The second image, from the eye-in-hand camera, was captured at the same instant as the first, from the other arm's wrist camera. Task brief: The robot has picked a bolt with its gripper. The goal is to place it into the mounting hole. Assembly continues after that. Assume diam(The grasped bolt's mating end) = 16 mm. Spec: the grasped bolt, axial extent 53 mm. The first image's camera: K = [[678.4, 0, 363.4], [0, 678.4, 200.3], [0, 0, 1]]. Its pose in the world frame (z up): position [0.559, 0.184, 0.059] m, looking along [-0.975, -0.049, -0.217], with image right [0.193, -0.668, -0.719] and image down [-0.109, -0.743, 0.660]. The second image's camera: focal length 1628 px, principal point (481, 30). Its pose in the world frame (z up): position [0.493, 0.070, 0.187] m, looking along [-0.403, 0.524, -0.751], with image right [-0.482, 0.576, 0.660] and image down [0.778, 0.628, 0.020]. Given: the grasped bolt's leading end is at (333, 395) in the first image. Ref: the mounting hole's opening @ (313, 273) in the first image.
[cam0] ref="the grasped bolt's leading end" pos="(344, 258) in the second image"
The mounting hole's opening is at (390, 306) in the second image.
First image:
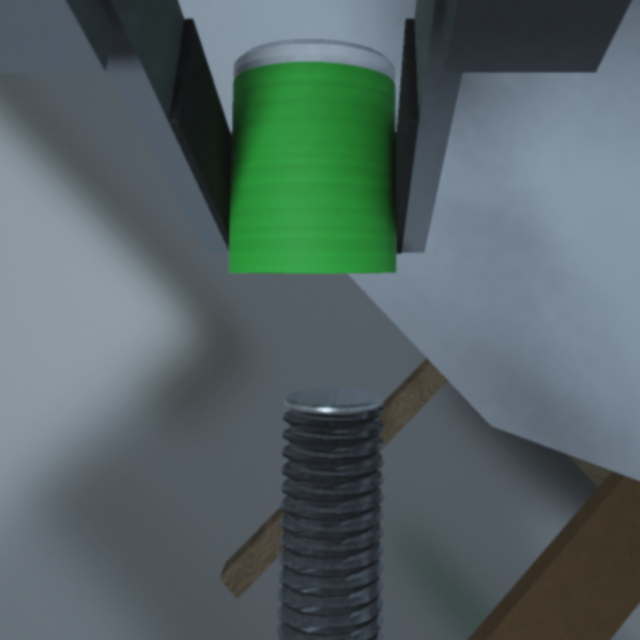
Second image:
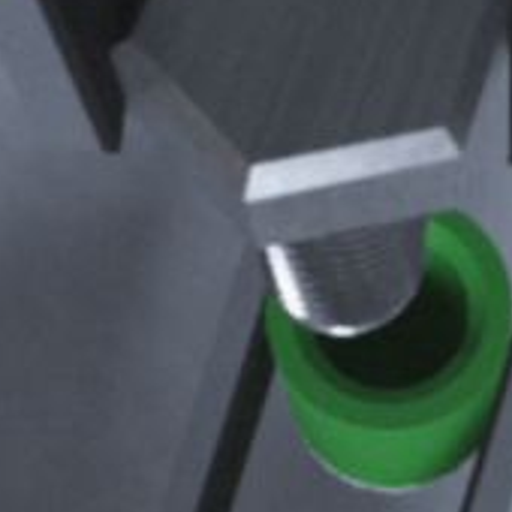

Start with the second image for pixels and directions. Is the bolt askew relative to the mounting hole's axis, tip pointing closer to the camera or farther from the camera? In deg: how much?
0 degrees
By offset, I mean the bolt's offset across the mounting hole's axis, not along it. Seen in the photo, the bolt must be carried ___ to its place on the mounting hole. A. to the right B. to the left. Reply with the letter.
A
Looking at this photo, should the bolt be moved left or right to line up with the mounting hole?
It should be moved right.
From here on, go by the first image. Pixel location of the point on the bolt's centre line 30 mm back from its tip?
(330, 600)
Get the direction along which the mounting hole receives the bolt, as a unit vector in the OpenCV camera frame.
[0.00, -0.99, 0.11]
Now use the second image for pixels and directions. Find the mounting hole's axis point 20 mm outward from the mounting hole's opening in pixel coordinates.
(385, 245)
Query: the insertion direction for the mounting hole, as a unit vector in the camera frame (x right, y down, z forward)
[-0.03, 0.45, 0.89]
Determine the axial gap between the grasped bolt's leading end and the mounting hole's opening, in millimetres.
18.8 mm
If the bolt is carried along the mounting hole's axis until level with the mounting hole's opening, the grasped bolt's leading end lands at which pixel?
(353, 314)
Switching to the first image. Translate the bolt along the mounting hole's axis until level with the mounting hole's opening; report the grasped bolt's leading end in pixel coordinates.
(334, 272)
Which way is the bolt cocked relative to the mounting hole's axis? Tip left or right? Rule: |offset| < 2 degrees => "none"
none
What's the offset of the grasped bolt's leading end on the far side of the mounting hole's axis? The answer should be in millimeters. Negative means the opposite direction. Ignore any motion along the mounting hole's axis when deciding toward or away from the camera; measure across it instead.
-2.3
